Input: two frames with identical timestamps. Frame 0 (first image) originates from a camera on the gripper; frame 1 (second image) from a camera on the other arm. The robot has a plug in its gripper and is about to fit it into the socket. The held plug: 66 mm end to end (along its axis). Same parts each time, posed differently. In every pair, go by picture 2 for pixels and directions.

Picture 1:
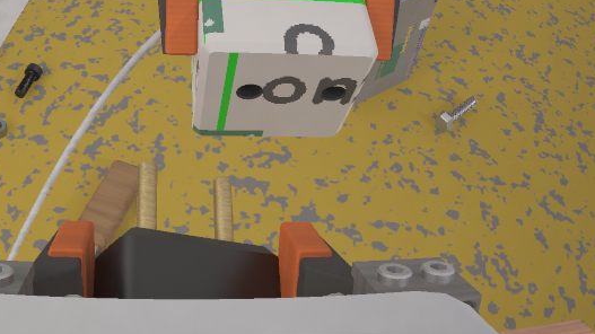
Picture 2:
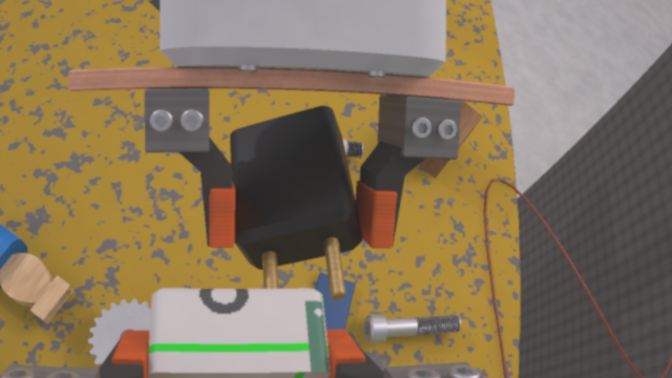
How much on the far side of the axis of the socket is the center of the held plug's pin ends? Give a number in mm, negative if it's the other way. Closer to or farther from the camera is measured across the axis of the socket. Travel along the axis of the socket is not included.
19
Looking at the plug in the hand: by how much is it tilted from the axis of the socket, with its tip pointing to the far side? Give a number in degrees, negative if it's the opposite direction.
0
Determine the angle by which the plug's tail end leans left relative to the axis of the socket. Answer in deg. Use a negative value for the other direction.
0
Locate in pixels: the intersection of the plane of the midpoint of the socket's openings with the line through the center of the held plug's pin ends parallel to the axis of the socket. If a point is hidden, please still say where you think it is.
(308, 341)
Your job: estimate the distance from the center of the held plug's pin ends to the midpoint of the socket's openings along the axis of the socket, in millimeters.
11 mm

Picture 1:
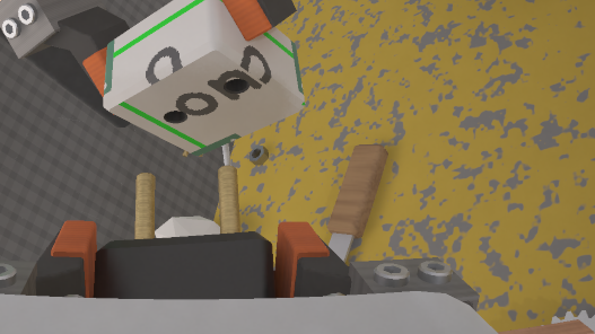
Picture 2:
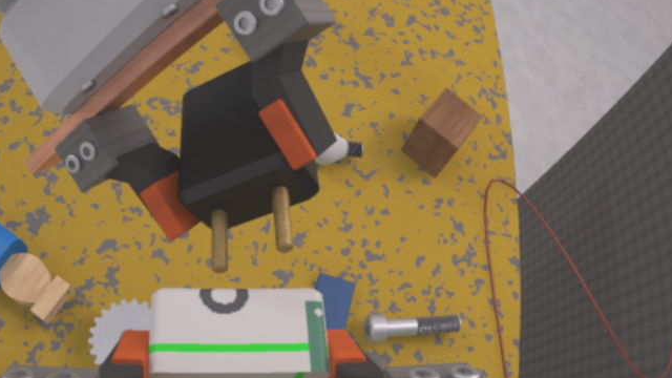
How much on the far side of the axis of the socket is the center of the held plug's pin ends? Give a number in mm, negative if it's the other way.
1
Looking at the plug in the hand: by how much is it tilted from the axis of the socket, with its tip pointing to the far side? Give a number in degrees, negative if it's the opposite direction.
0
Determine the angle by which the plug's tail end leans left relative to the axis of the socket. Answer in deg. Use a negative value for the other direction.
0
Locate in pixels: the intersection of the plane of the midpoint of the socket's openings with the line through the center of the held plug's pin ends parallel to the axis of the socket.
(254, 316)
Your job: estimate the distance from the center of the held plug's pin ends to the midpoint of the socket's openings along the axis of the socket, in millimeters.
16 mm
